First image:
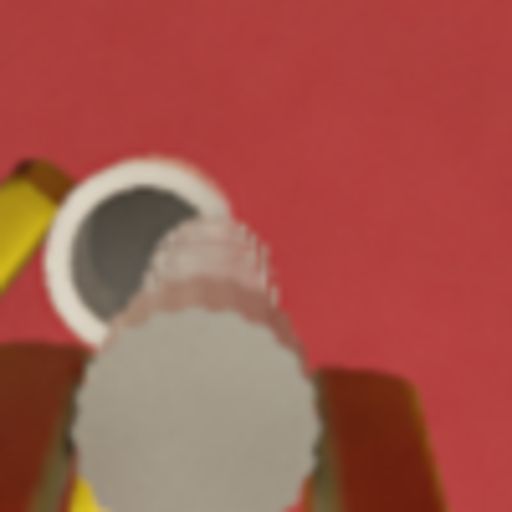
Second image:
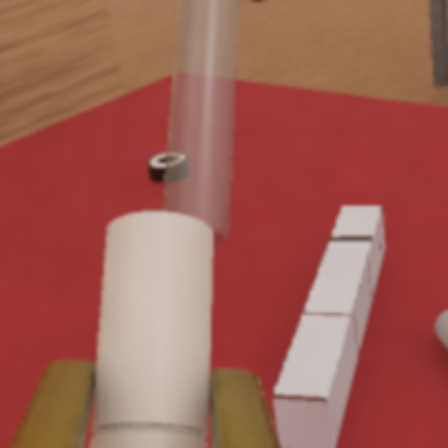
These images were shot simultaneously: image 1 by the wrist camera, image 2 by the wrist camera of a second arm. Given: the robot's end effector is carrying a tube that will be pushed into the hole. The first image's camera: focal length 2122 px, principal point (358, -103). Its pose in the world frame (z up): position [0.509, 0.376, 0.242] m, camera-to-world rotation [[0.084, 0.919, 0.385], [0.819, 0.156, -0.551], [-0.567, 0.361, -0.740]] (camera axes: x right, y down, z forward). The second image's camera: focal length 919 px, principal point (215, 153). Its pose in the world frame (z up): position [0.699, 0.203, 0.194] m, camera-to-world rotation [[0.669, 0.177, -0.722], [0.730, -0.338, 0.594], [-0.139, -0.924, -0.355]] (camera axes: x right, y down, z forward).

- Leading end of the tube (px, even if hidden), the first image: (211, 278)
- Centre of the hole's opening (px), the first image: (143, 260)
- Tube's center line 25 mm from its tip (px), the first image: (206, 324)
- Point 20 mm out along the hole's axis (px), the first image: (133, 278)
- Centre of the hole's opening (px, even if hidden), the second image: (160, 232)
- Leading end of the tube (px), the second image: (194, 238)
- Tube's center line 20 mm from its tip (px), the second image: (202, 117)
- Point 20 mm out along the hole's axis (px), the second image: (166, 113)
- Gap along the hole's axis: 0.3 mm
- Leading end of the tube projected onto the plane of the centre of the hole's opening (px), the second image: (194, 240)
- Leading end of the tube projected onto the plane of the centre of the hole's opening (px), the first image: (211, 278)

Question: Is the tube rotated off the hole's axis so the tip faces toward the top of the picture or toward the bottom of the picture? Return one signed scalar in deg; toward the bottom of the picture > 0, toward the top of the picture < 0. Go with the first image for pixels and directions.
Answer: -3

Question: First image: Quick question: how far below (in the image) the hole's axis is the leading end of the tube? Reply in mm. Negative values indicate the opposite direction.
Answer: 1.4

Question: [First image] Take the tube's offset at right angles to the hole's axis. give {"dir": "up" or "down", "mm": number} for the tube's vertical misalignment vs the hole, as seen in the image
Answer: {"dir": "down", "mm": 1.4}

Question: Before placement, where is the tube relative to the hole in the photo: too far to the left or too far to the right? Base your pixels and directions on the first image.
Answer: It's too far to the right.
